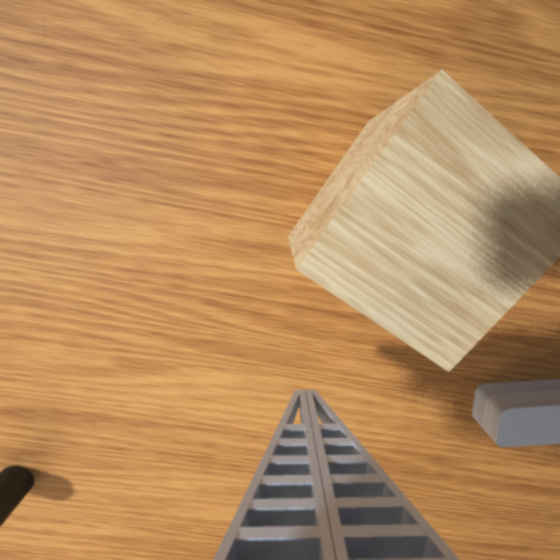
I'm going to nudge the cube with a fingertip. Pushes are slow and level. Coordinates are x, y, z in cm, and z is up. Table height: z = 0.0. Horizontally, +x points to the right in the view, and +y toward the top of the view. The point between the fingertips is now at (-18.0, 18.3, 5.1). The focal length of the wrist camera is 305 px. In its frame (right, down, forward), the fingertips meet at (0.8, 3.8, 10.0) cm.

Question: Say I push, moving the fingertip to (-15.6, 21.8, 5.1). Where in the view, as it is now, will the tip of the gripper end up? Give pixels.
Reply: (390, 293)

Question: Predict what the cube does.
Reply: It slides along with almost no turn.
